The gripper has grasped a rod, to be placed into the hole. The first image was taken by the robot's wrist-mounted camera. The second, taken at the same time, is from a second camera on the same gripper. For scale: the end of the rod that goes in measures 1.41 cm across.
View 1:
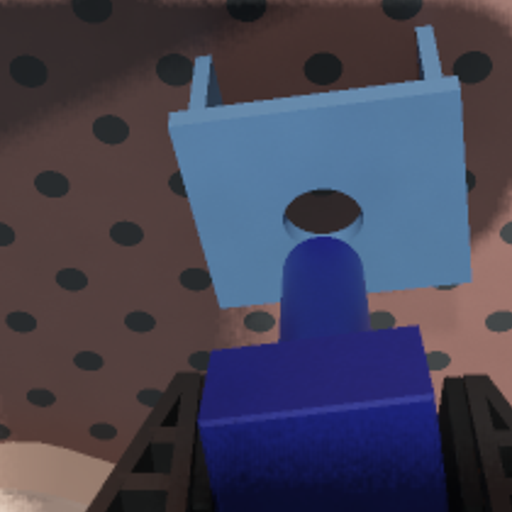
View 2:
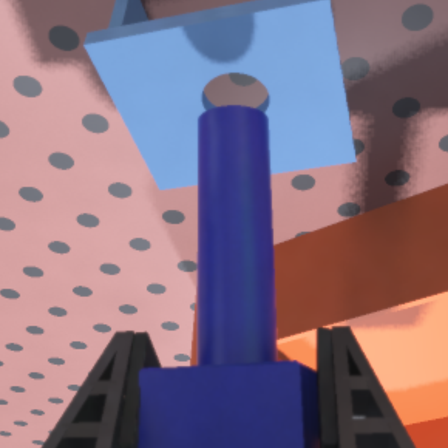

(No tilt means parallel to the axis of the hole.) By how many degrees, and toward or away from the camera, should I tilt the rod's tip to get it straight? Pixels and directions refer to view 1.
21.1 degrees, toward the camera.
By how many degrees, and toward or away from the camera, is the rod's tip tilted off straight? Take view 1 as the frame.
21.1 degrees, away from the camera.
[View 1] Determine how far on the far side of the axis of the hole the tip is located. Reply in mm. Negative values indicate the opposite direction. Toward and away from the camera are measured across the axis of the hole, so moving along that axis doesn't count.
3
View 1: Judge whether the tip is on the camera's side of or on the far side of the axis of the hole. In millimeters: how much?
3 mm to the far side
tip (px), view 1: [323, 274]
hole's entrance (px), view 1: [323, 219]
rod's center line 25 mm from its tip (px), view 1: [325, 342]
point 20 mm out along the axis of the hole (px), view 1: [326, 301]
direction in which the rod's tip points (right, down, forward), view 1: [0.04, -0.31, 0.95]
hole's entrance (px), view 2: [235, 99]
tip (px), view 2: [233, 121]
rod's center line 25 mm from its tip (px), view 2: [235, 243]
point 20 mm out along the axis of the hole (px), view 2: [232, 168]
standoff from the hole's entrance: 10 mm
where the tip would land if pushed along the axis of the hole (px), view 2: [235, 87]
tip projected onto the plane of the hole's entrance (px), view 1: [321, 233]
